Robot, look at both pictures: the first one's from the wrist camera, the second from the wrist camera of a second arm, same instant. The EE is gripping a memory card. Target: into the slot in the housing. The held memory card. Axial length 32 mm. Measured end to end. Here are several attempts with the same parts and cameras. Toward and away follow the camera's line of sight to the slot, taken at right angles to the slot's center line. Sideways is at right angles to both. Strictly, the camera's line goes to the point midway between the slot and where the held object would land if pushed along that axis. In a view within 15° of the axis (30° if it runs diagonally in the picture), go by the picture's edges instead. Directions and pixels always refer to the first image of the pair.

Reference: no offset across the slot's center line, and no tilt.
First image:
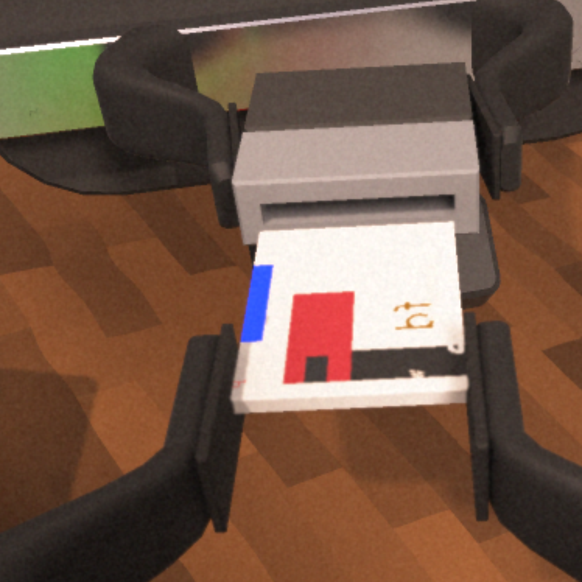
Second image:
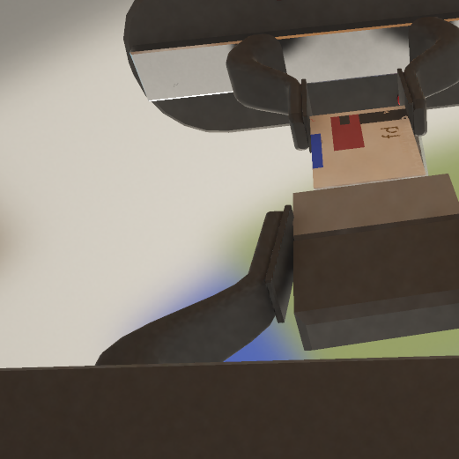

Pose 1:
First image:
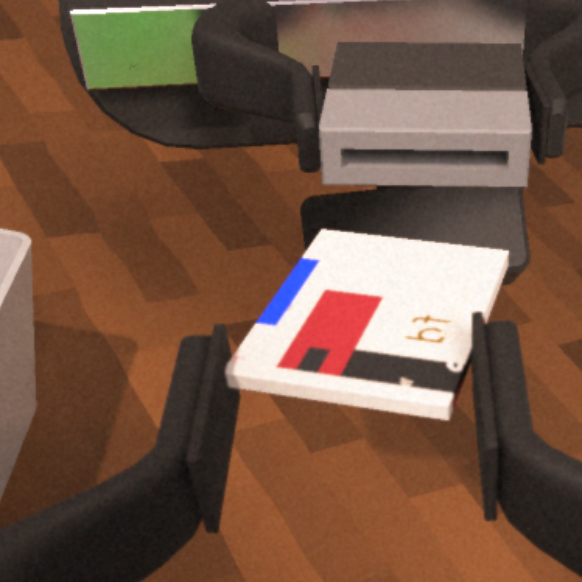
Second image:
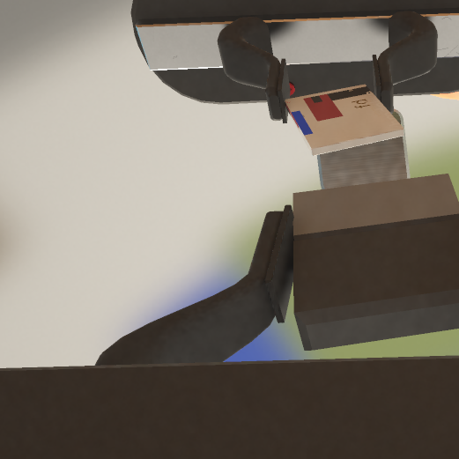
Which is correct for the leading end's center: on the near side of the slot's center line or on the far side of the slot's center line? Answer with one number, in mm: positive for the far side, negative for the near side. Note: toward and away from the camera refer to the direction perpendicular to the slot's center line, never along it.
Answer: -3.6
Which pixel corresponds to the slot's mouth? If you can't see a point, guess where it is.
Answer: (424, 159)
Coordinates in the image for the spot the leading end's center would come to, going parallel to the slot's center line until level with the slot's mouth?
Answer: (420, 136)

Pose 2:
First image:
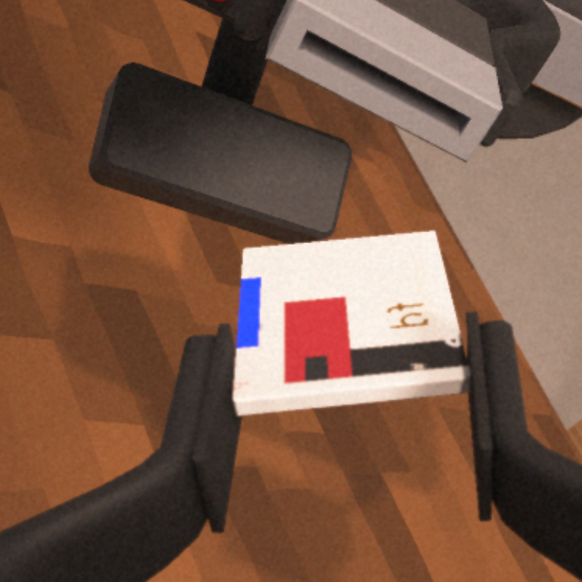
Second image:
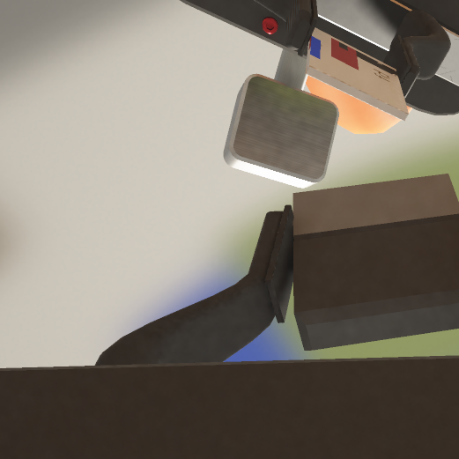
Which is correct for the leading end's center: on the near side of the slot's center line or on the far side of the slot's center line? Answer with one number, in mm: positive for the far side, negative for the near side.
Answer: 11.4
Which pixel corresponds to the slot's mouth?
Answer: (386, 85)
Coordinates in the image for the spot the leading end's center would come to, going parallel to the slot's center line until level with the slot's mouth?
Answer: (345, 161)

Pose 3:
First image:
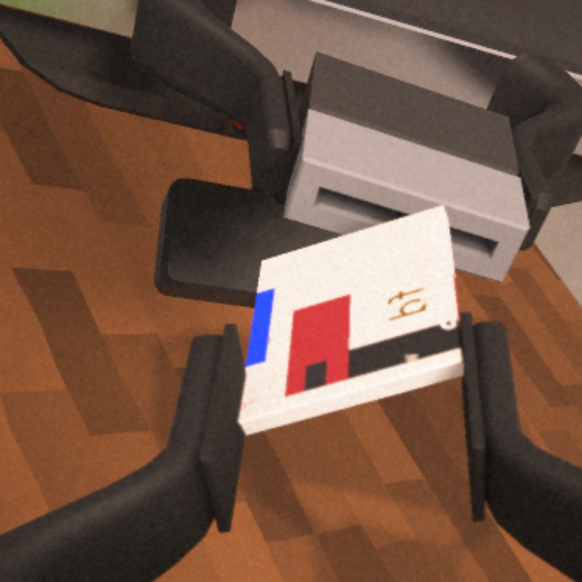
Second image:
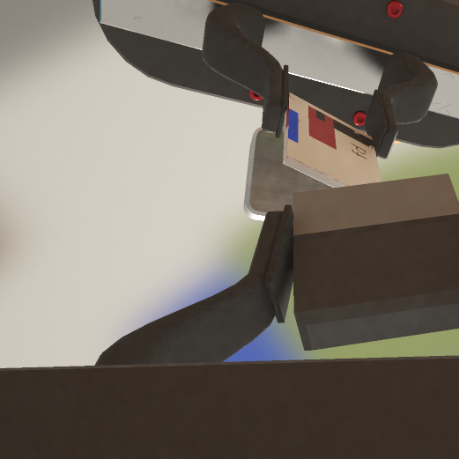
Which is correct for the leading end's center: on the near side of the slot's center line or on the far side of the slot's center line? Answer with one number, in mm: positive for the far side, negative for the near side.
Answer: -2.0
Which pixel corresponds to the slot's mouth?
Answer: (407, 224)
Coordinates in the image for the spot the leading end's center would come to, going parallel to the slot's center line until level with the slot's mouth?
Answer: (355, 210)

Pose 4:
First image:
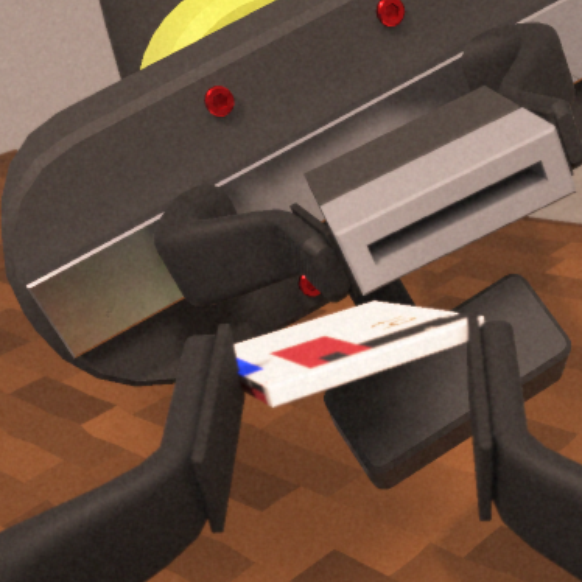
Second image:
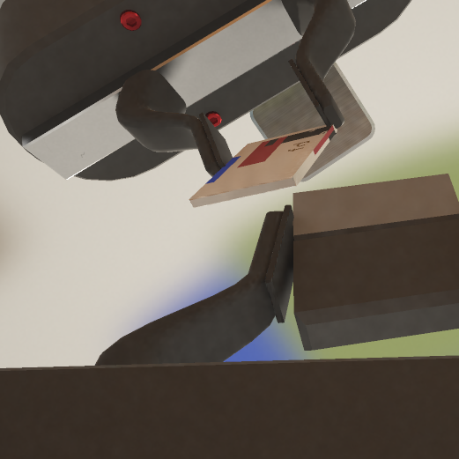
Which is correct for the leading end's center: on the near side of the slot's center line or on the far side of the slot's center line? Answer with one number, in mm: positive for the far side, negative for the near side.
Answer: 1.8
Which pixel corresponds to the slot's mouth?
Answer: (458, 213)
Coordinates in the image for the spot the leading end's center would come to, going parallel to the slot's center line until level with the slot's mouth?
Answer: (289, 325)
